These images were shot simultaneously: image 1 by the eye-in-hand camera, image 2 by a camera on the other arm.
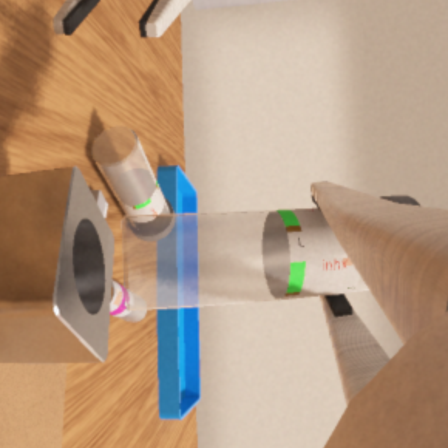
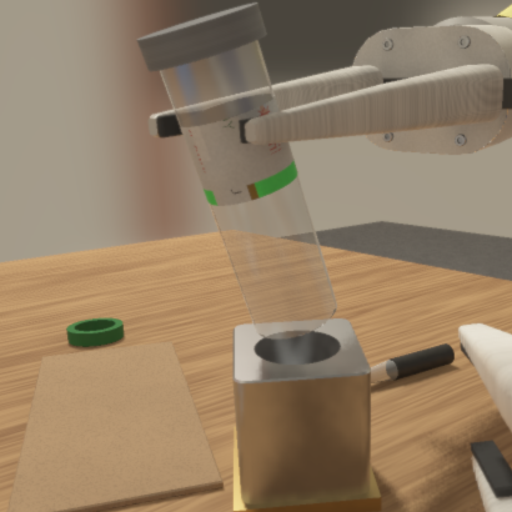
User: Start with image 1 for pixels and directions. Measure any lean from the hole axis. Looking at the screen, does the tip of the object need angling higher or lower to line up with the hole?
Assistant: Lower
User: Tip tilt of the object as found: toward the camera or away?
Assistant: As found, the tip is tilted 16° toward the camera.
